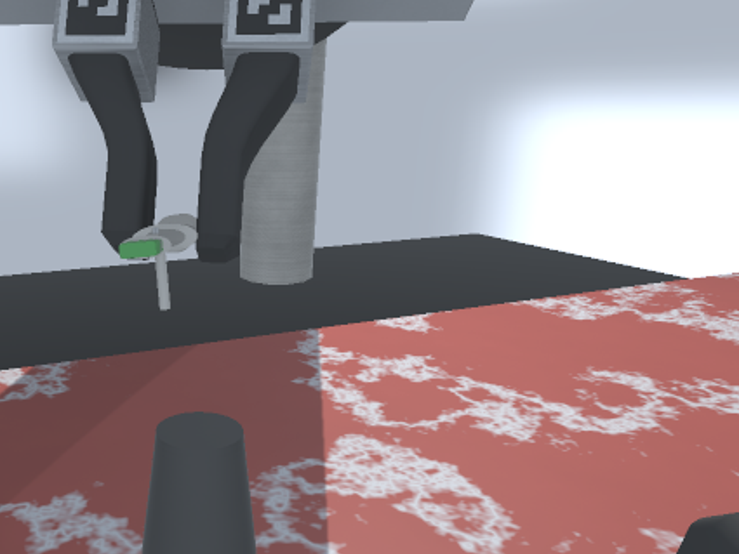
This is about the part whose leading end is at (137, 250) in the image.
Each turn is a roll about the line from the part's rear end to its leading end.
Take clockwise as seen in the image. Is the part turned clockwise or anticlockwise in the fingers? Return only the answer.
Anticlockwise
